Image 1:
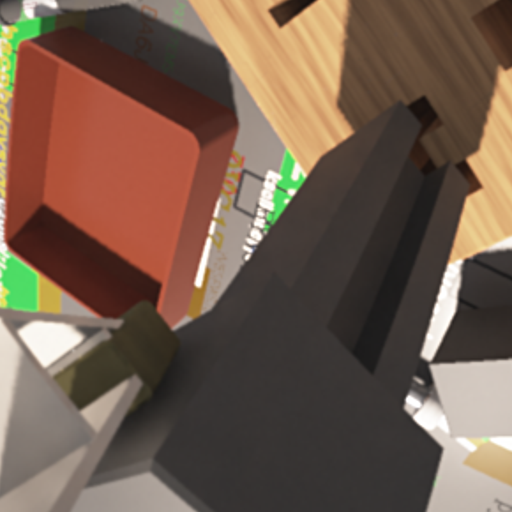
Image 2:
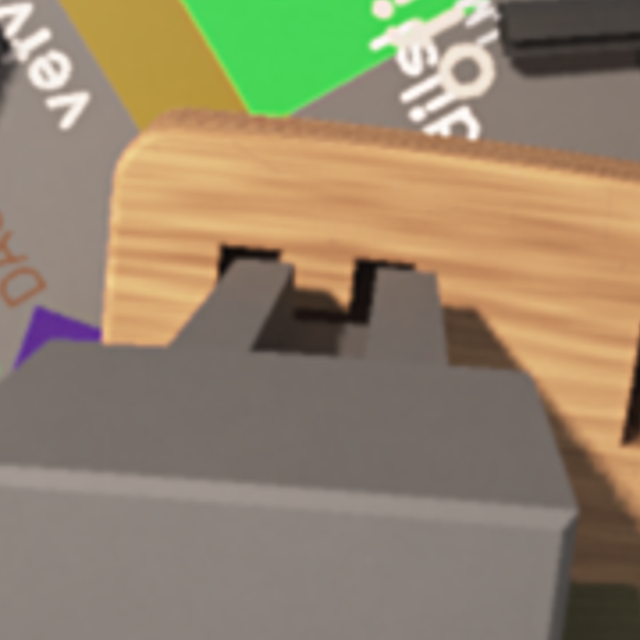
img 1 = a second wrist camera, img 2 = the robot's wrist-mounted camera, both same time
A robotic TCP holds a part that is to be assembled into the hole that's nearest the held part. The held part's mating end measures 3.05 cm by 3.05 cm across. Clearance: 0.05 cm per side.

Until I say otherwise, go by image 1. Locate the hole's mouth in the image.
[410, 166]

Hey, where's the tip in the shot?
[393, 170]

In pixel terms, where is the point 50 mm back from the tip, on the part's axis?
[340, 277]

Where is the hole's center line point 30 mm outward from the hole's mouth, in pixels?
[375, 208]

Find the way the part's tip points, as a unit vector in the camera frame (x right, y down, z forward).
[0.34, -0.43, 0.84]

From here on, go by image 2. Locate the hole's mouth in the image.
[308, 349]

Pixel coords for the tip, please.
[331, 362]

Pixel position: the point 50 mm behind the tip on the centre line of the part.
[307, 457]

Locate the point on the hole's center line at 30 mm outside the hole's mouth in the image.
[322, 396]

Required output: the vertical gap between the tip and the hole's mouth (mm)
9.7 mm

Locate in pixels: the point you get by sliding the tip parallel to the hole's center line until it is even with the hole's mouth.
[326, 349]

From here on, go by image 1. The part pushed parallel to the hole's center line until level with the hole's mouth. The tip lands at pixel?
[404, 158]

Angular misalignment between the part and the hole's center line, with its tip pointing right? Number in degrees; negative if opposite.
-6

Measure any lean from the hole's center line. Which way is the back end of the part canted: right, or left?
It's canted right.

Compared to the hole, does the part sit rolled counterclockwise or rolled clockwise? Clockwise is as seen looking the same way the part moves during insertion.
Counterclockwise

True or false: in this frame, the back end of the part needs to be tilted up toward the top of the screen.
True

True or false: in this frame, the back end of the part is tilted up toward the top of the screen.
False

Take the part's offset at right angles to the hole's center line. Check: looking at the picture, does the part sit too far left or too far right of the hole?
Too far left

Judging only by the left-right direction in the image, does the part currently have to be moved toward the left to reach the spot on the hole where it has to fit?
No

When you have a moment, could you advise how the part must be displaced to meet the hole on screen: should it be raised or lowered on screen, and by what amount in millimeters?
Lowered, 2.1 mm

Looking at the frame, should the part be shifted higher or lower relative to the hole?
Lower

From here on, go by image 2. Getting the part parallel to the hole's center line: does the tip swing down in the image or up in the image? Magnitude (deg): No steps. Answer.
0°
